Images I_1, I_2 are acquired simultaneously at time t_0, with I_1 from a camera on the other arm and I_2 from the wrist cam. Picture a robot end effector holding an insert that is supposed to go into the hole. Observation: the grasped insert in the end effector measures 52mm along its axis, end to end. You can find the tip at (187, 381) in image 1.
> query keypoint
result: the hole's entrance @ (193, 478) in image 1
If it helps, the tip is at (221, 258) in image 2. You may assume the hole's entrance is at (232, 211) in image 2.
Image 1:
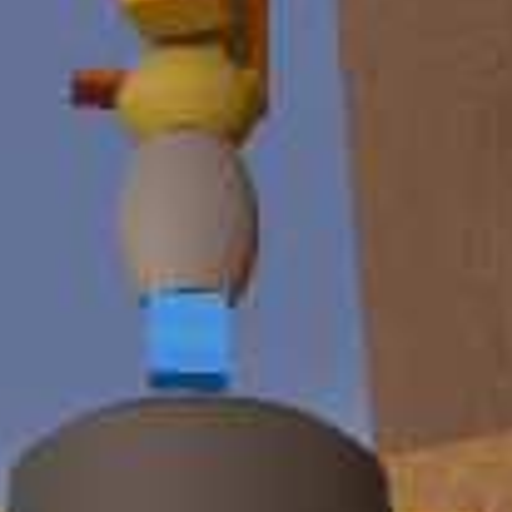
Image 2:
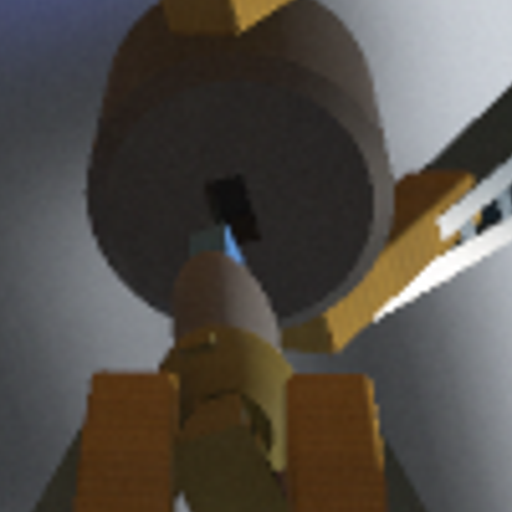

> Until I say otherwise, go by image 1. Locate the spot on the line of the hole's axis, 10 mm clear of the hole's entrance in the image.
(192, 387)
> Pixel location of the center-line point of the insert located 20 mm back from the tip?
(187, 214)
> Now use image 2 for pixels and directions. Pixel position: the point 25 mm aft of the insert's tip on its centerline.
(227, 360)
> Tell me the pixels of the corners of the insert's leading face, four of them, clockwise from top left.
(189, 233), (225, 221), (252, 282), (217, 295)
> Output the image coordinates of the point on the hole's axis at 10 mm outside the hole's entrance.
(232, 246)
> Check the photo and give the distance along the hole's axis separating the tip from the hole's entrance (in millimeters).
11.5
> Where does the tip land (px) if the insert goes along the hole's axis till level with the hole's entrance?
(222, 218)
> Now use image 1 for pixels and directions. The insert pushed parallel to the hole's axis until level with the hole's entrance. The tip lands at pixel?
(188, 484)
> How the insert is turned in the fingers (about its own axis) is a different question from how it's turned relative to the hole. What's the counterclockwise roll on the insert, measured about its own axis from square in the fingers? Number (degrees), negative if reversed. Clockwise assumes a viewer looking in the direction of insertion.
22
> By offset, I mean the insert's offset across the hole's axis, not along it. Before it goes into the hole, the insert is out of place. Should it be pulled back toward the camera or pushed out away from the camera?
Pulled back
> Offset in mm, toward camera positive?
-1.3 mm
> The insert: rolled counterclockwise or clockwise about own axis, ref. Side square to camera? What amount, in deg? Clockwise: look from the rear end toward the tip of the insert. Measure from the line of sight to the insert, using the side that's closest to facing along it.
Hard to tell from this view: somewhere between 16 degrees clockwise and 14 degrees counterclockwise. I'd look again from closer, or from another side.
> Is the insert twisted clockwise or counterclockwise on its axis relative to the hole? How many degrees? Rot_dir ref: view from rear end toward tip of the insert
6 degrees counterclockwise
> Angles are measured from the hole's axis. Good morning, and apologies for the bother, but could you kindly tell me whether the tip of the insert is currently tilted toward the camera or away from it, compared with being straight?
Away
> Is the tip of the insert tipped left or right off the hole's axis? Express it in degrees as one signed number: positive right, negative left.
0
